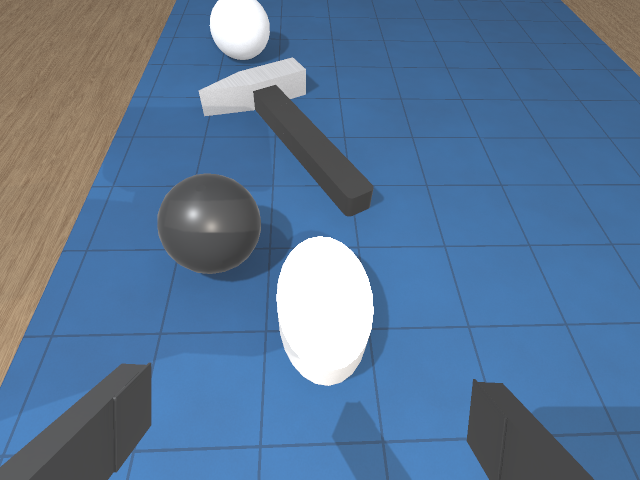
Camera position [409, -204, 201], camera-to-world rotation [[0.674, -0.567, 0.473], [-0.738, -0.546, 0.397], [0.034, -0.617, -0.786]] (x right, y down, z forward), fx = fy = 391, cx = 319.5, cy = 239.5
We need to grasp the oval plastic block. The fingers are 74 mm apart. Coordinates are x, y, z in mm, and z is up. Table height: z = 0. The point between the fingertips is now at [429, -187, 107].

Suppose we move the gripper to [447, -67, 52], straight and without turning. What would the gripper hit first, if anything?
Nothing

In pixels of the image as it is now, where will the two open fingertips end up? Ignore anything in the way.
[78, 227] and [230, 235]

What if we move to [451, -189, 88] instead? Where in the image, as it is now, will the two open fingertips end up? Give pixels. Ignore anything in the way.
[239, 363] and [490, 375]

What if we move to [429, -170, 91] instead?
[135, 369] and [398, 382]

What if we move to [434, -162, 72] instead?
[154, 362] and [375, 374]
